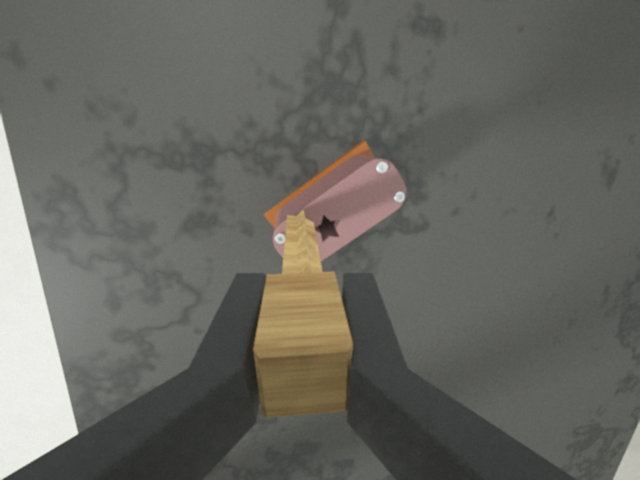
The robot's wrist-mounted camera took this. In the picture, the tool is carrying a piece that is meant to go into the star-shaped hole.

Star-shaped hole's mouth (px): (327, 228)
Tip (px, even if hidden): (299, 222)
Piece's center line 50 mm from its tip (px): (301, 277)
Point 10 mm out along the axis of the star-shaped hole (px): (330, 235)
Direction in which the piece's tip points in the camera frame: [-0.08, -0.40, 0.92]
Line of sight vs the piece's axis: 20 degrees
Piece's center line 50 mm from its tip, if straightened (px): (306, 267)
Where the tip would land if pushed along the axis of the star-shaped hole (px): (299, 222)

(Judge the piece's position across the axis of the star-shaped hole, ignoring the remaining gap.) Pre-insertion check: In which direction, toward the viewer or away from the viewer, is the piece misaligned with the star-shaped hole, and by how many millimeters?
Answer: Toward the viewer, 7.3 mm

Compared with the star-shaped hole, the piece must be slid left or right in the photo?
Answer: Right

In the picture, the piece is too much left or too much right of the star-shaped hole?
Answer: Too much left

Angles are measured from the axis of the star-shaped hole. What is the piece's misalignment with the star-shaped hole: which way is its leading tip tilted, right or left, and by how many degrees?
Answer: Right, 3 degrees

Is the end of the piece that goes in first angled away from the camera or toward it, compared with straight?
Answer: toward

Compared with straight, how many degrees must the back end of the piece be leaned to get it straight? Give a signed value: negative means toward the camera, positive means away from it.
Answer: -3°
